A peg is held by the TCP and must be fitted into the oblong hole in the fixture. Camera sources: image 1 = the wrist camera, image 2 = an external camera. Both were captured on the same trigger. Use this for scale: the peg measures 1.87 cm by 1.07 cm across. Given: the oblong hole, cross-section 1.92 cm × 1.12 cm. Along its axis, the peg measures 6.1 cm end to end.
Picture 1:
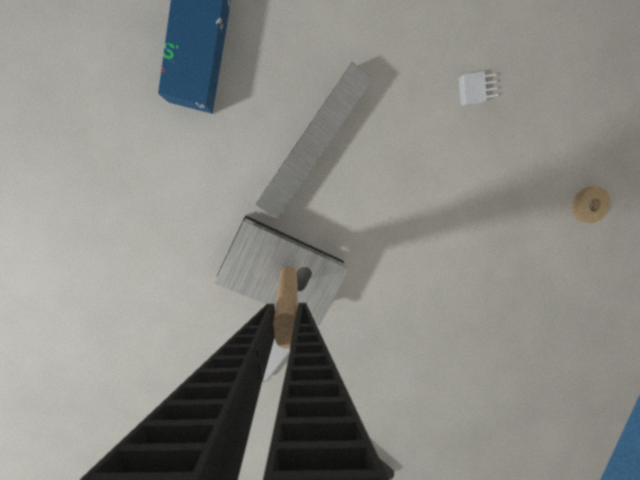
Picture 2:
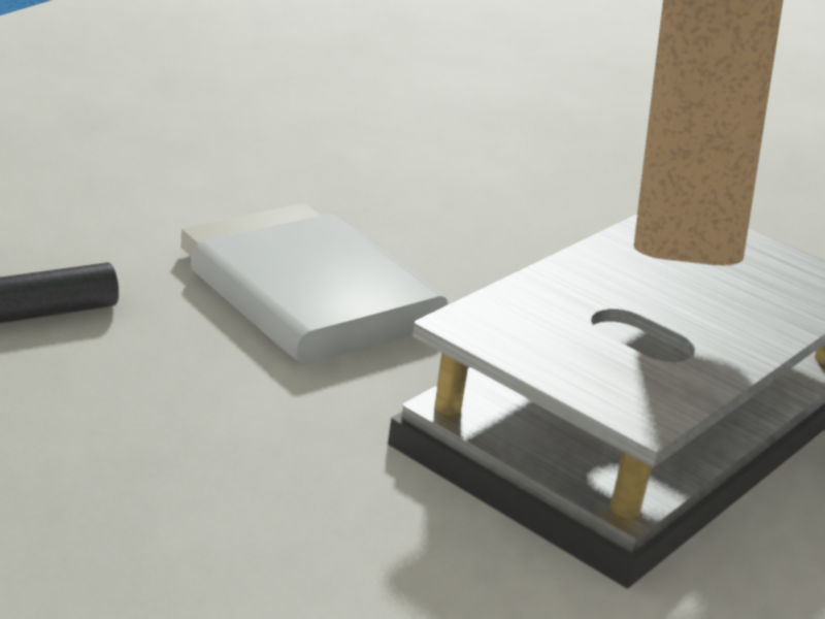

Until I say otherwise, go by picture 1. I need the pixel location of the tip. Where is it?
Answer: (288, 279)
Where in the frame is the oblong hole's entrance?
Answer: (301, 279)
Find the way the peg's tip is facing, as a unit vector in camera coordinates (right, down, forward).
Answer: [-0.07, -0.26, 0.96]
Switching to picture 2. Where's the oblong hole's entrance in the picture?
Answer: (642, 334)
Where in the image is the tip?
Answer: (688, 251)
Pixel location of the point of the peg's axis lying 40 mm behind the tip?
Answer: (720, 17)
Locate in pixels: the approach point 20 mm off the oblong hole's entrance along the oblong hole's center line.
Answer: (666, 229)
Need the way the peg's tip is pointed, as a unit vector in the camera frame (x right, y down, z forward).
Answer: [-0.05, 0.91, 0.40]
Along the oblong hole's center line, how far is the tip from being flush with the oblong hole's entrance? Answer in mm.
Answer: 12 mm
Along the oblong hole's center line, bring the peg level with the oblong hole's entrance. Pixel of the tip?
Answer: (673, 313)
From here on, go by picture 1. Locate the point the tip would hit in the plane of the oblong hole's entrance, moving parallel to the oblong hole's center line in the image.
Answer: (287, 273)
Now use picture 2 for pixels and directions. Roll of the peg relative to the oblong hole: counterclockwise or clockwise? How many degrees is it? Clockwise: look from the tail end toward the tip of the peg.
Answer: counterclockwise, 30°
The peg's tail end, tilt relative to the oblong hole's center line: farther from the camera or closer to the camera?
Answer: farther
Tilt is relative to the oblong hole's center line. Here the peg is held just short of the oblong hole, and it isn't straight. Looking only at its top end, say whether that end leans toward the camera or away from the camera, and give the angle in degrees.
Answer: Away from the camera, 5°
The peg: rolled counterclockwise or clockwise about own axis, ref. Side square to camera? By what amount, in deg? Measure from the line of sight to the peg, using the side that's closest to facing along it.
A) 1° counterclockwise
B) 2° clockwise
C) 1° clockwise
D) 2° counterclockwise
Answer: D
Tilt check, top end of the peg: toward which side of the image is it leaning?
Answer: Left
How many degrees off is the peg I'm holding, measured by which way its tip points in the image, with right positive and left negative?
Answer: 5°
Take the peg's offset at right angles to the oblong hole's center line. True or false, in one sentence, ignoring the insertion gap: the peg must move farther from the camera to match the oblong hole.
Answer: False, it must not move farther from the camera.
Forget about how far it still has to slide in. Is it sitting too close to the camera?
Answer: No
